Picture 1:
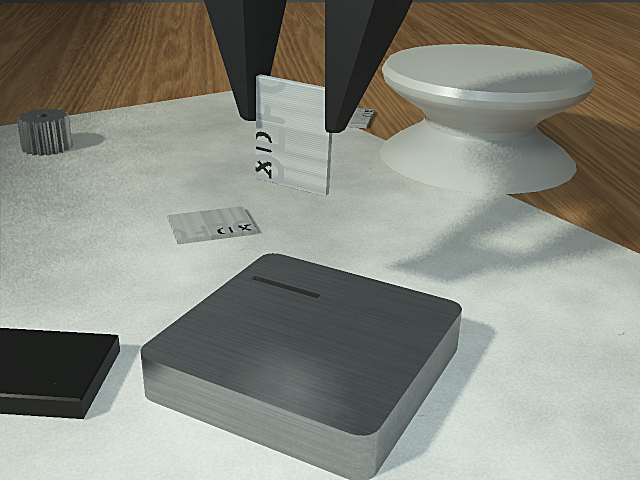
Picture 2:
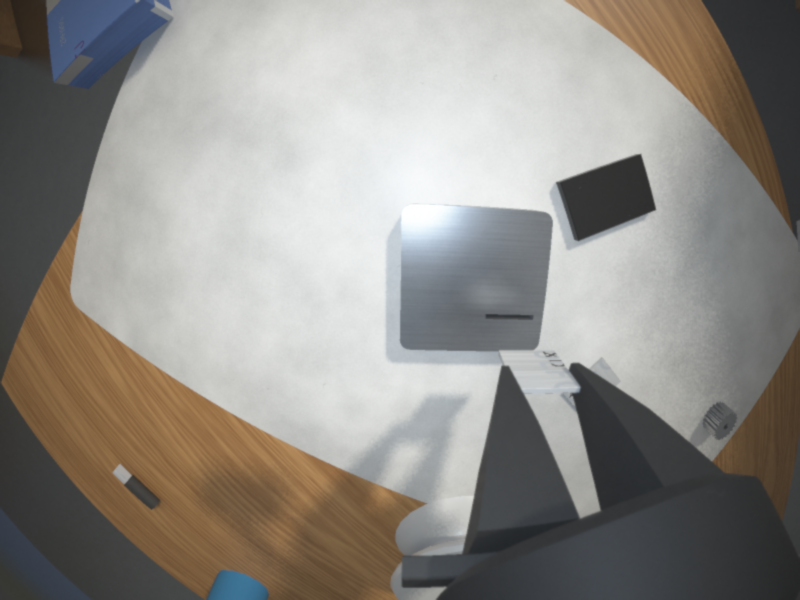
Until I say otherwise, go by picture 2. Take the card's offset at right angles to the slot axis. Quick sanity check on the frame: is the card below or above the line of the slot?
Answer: Below

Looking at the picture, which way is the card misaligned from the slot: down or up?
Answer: Down

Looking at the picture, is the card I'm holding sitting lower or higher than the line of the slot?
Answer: lower

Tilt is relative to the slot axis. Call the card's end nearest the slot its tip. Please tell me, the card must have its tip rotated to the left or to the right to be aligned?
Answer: To the left.

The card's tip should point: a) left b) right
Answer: a

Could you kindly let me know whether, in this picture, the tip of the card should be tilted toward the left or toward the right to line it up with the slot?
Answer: The tip should be tilted toward the left.
